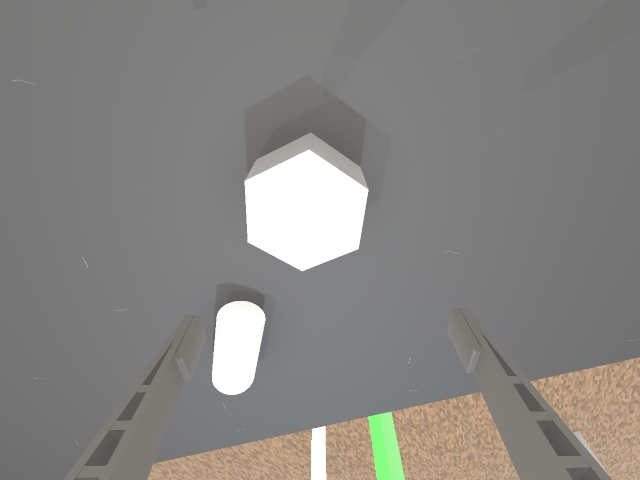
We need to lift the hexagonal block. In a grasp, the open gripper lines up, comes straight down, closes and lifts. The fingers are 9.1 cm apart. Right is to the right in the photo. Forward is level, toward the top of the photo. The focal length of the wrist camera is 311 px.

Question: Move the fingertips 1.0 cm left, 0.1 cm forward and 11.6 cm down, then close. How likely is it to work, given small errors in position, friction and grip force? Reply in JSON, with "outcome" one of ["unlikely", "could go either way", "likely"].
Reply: {"outcome": "likely"}

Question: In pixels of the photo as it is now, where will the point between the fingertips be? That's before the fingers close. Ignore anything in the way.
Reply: (308, 194)
